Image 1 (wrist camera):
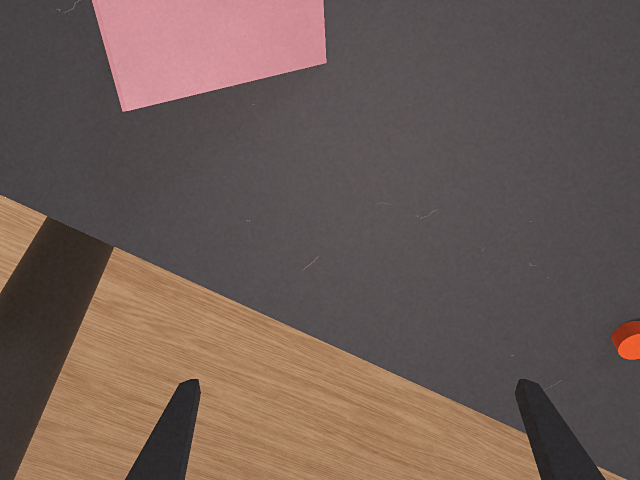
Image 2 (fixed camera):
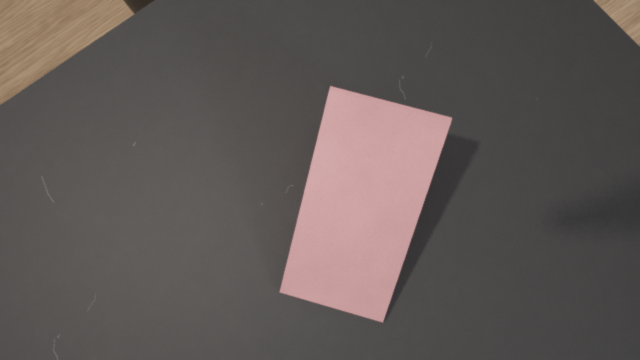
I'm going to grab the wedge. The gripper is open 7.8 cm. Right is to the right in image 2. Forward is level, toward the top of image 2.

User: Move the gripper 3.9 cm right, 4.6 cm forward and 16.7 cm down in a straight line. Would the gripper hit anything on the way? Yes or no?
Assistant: Yes
